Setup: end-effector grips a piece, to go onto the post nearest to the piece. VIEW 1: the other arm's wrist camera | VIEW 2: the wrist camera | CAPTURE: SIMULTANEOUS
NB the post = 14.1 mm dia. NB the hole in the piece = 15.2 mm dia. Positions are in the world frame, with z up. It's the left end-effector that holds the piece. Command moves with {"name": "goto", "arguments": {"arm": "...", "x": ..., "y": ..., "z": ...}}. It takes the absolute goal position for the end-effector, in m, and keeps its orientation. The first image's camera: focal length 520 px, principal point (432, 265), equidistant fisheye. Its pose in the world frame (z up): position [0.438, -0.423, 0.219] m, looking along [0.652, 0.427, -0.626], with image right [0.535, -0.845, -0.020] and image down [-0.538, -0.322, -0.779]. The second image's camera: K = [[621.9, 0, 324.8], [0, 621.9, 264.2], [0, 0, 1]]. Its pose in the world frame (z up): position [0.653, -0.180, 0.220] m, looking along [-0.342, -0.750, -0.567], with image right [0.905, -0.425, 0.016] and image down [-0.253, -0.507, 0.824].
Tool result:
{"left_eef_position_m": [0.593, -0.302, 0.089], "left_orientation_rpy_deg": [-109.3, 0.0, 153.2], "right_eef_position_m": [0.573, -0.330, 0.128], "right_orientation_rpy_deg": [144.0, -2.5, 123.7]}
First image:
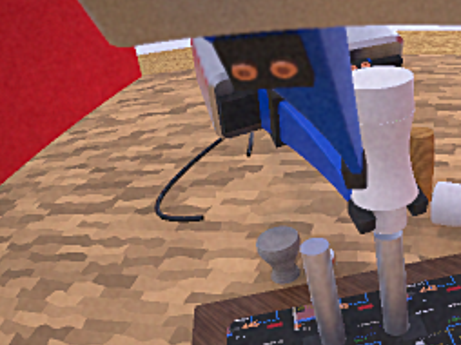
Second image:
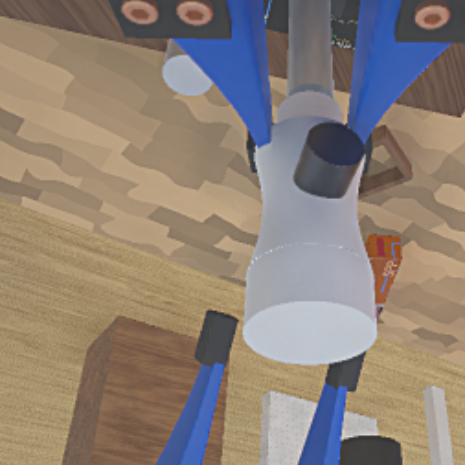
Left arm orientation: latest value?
[-109.3, 0.0, 153.2]
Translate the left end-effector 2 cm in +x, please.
{"name": "goto", "arguments": {"arm": "left", "x": 0.613, "y": -0.302, "z": 0.089}}
